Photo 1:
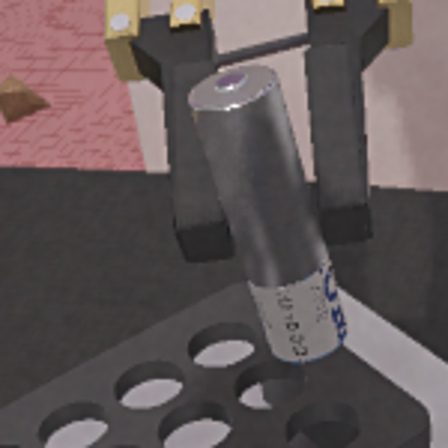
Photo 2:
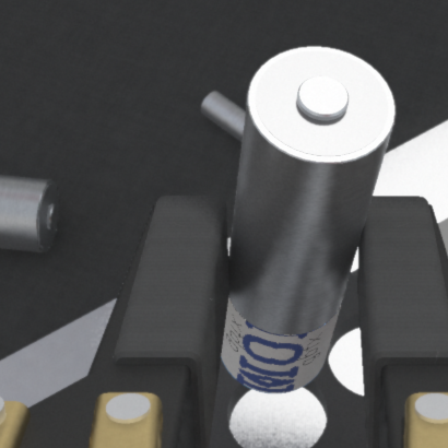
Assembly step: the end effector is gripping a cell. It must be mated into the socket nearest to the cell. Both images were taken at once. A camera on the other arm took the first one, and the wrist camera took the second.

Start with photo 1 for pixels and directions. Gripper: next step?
Tilt the cell's top 7 deg to the right, pivoting on its tip. Then push it straight in.
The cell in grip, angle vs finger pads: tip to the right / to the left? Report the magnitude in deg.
Right, 7 deg
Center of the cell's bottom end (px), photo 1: (309, 337)
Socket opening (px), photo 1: (323, 426)
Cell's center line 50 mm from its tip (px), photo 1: (251, 149)
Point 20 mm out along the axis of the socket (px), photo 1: (312, 362)
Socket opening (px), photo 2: (277, 412)
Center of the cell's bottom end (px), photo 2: (272, 345)
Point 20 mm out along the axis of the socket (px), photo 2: (274, 364)
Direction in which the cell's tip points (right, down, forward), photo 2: [-0.12, 0.55, 0.83]
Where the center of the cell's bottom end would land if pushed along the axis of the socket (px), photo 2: (277, 412)
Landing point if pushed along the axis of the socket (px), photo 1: (323, 426)
